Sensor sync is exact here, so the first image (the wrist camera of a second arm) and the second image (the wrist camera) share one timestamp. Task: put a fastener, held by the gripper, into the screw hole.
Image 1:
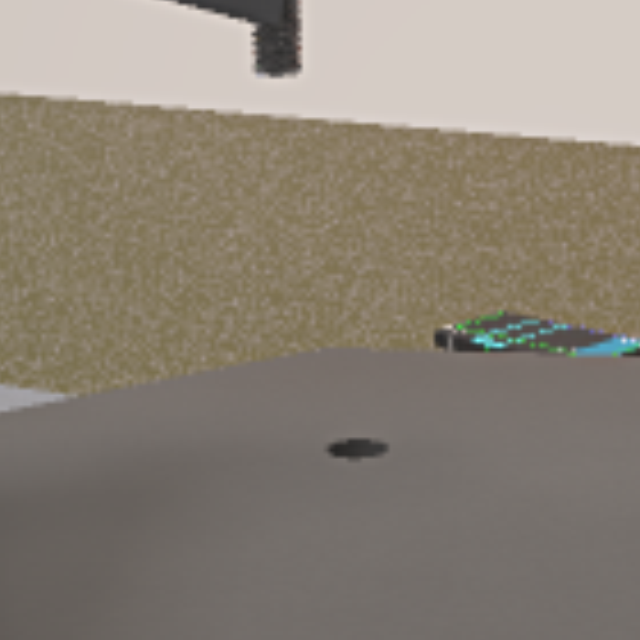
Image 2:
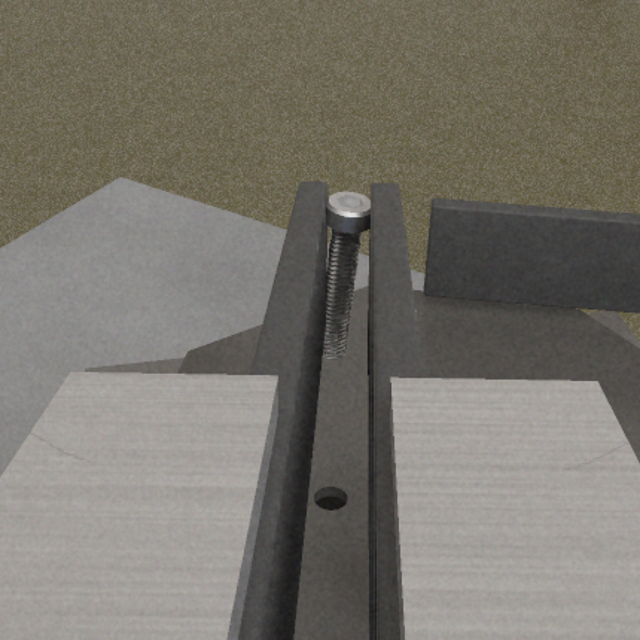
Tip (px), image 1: [277, 71]
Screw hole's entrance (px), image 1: [357, 448]
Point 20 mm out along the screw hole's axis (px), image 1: [354, 206]
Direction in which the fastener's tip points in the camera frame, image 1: [-0.01, 0.97, 0.26]
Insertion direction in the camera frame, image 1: [-0.01, 0.98, 0.18]
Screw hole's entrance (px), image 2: [330, 498]
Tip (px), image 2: [330, 351]
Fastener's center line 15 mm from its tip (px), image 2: [343, 255]
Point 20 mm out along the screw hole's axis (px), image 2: [334, 389]
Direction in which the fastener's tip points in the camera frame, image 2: [-0.12, 0.88, 0.45]
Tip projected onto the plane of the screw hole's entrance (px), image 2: [324, 526]
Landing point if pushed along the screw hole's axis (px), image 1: [283, 447]
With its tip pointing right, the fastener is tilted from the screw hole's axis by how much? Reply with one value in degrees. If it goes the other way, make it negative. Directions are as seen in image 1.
0.4
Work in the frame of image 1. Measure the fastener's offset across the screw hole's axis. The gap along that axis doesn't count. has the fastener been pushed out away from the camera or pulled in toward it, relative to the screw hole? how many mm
pushed out away from the camera, 0.9 mm
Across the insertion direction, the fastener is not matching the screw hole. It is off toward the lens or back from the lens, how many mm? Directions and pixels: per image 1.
Back from the lens, 0.9 mm.
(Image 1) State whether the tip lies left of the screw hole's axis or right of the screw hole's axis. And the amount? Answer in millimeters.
5.9 mm left
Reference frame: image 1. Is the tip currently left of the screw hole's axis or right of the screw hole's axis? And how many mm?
5.9 mm left
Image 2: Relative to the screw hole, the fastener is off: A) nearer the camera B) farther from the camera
A
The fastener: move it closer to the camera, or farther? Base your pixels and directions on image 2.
Farther
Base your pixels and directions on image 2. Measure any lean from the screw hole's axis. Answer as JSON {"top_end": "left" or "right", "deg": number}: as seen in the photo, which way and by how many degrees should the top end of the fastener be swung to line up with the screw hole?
{"top_end": "left", "deg": 4.5}
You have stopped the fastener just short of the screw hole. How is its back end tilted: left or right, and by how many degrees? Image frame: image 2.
Right, 4.5°
